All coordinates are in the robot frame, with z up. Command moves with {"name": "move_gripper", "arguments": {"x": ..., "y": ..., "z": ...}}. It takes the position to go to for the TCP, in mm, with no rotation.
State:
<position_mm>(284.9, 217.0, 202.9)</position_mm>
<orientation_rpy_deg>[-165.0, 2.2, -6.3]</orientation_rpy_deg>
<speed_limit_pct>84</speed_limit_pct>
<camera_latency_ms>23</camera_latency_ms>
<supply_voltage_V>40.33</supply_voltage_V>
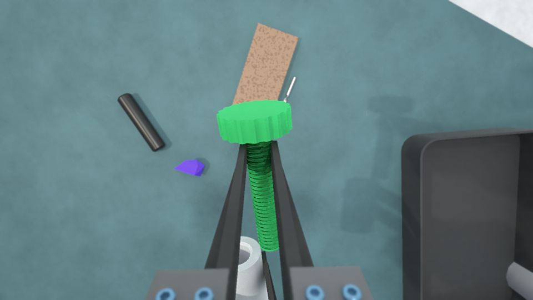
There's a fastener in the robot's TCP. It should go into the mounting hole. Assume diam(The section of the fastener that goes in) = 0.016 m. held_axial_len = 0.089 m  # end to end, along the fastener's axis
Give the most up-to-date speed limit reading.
84%
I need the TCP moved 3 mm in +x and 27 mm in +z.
{"name": "move_gripper", "arguments": {"x": 287.9, "y": 217.0, "z": 229.9}}
